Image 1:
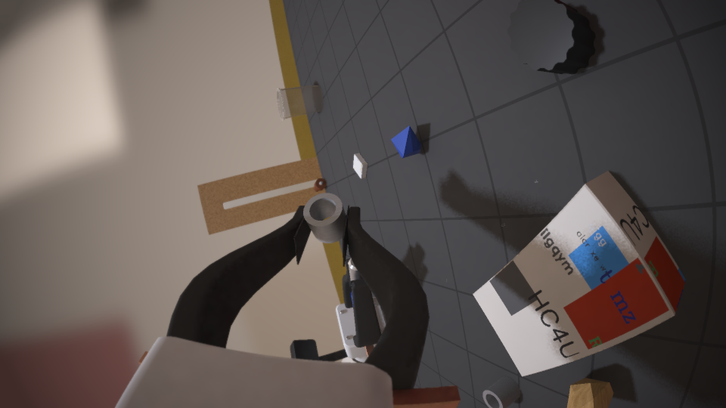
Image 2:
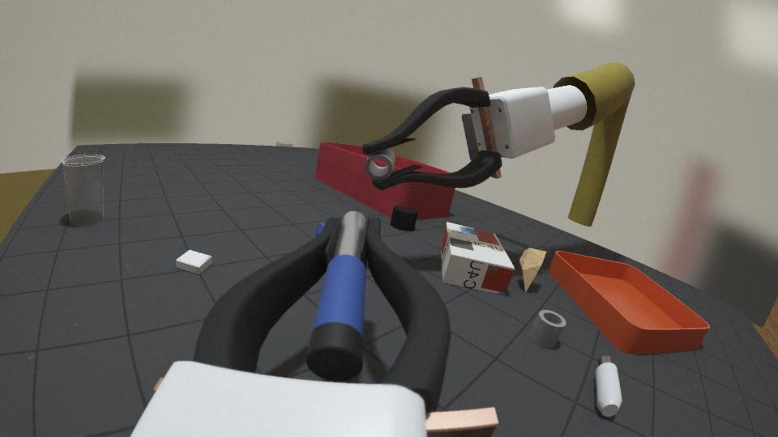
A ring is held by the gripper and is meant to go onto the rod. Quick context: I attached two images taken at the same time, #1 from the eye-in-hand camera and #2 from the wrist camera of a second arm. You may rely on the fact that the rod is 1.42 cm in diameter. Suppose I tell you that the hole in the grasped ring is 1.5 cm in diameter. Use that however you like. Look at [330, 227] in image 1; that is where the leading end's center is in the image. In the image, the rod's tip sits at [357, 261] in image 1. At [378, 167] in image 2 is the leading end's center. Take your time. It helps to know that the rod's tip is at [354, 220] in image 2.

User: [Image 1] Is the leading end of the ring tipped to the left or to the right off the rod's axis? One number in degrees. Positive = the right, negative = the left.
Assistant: 7.6
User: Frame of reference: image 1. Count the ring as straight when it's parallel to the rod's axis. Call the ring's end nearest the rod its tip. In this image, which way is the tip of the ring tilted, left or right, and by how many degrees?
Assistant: Right, 7.6 degrees
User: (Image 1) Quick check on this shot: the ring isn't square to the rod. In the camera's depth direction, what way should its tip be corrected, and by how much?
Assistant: Toward the camera, 9.1°
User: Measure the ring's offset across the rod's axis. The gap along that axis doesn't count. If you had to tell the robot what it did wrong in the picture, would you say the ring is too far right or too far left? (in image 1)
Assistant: I'd say it's too far left.
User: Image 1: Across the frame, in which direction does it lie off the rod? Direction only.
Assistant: left
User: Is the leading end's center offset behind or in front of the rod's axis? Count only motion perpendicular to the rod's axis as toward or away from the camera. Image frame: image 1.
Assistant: in front
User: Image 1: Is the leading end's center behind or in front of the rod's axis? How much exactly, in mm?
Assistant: 16.6 mm in front
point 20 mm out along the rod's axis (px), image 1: [355, 246]
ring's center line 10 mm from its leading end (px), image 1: [326, 218]
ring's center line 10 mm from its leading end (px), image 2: [380, 162]
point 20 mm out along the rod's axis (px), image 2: [356, 208]
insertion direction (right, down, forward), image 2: [0.05, 0.40, -0.92]
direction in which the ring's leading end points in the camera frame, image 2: [-0.09, 0.53, -0.85]
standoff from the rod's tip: 63.2 mm
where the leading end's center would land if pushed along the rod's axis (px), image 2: [379, 195]
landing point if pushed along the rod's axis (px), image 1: [340, 281]
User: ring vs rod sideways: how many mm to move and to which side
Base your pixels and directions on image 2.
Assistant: 13.3 mm, left
